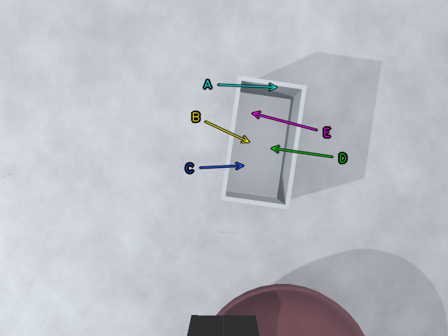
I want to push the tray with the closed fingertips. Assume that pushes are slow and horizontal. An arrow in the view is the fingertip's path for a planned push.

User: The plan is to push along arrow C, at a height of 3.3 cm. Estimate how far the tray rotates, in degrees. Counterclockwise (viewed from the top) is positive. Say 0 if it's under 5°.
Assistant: 19
